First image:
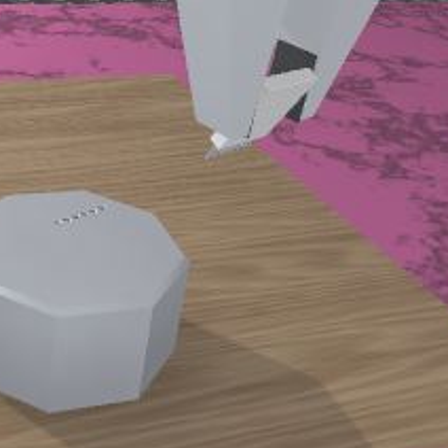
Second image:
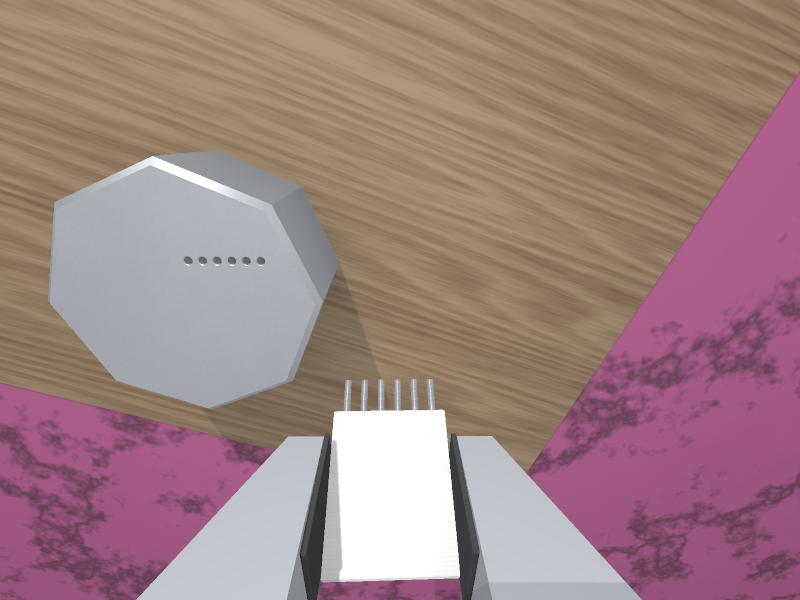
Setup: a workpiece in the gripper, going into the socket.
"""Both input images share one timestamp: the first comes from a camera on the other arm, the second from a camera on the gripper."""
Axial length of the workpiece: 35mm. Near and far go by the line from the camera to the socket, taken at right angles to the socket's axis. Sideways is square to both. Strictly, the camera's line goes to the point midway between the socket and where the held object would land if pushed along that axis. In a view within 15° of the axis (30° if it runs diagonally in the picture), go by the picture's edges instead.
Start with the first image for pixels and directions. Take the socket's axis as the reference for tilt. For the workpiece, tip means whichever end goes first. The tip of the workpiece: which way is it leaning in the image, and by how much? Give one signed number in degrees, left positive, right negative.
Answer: 22°
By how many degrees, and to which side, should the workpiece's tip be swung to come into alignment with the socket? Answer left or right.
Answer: 22 degrees, right
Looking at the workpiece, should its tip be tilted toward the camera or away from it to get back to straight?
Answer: toward
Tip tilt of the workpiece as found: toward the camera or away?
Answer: As found, the tip is tilted 21° away from the camera.
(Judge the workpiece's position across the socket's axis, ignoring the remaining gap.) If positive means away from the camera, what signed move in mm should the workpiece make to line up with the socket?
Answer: -16 mm
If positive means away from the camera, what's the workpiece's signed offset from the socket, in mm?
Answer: +16 mm
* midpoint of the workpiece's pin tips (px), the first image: (225, 151)
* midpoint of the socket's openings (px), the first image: (80, 214)
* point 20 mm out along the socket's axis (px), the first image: (85, 156)
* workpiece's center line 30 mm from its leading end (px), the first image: (281, 88)
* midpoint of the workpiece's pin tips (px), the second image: (389, 380)
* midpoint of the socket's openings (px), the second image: (224, 261)
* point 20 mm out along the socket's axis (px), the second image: (182, 293)
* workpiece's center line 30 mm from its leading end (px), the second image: (390, 546)
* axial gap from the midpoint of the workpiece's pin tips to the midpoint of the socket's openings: 21 mm
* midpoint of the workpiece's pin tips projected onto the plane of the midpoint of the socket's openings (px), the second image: (389, 334)
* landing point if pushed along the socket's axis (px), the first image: (214, 209)
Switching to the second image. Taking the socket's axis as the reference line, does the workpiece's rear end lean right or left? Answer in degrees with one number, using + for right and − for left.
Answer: +14
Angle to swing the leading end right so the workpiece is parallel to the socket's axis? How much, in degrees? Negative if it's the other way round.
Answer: +14
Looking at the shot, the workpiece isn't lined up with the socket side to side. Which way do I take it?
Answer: Left
